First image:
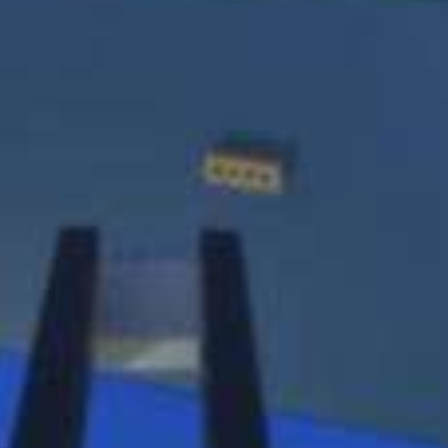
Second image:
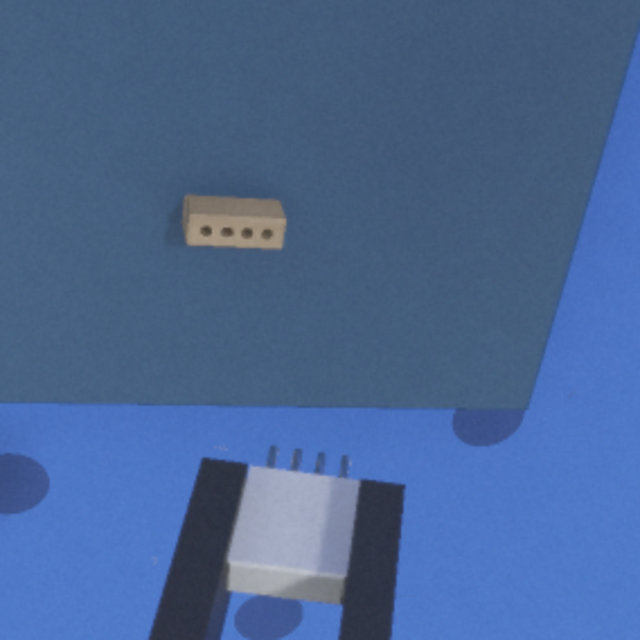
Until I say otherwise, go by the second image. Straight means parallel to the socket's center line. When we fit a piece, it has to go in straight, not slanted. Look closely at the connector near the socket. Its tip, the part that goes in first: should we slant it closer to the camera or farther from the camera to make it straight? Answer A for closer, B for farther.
A
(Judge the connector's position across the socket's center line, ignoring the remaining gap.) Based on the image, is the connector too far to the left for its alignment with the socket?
No
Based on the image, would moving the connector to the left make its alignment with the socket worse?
No
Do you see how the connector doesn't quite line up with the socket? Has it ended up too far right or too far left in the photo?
It's ended up too far right.
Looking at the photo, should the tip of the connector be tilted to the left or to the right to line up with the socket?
To the left.
